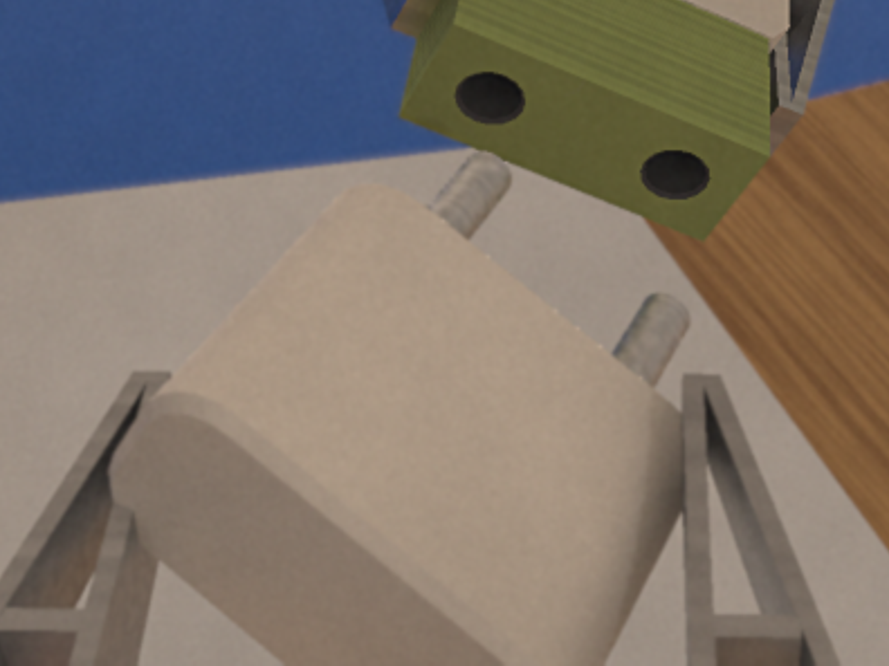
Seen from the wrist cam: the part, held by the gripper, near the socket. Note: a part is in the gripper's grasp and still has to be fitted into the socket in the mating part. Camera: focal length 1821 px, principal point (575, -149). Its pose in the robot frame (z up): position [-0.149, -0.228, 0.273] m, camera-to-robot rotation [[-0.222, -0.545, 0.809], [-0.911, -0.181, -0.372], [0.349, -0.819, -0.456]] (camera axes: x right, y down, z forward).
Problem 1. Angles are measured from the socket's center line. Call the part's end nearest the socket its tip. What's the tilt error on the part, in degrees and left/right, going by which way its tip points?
20° right
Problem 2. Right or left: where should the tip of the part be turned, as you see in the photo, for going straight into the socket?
left
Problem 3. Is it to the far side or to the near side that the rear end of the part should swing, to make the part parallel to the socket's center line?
far side
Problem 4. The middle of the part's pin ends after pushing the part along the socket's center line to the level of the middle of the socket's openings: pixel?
(592, 120)
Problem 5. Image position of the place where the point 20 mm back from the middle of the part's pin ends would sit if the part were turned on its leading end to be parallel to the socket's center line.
(559, 436)
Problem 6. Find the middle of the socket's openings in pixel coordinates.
(583, 137)
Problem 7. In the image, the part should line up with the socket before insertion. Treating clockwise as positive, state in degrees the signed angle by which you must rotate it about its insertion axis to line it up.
-2°
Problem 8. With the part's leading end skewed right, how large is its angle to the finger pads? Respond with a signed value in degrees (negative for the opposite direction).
+22
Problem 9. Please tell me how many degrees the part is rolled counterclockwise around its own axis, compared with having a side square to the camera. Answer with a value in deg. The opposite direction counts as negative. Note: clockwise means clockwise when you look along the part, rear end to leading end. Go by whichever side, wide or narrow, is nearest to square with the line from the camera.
-3
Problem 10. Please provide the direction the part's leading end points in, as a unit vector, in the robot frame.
[0.79, -0.60, 0.10]
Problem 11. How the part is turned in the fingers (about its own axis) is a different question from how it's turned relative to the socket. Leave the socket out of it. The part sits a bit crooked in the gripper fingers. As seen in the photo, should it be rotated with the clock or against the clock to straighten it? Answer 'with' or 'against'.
against
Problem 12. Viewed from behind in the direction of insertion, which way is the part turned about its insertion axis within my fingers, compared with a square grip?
Clockwise
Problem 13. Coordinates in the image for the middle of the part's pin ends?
(579, 239)
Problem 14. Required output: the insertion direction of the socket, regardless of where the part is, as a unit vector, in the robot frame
[0.95, -0.27, 0.12]
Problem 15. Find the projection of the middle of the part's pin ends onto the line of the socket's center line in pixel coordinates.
(570, 256)
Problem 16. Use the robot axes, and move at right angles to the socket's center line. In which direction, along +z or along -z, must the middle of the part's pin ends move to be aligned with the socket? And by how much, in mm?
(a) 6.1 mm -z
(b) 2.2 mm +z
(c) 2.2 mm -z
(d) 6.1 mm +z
c
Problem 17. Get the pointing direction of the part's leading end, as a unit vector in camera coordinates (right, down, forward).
[0.40, -0.40, 0.82]
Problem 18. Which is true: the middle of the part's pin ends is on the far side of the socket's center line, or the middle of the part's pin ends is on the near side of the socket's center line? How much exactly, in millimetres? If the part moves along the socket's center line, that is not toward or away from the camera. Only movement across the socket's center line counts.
near side, 2.2 mm
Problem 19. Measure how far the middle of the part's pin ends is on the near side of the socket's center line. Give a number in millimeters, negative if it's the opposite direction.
+2.2
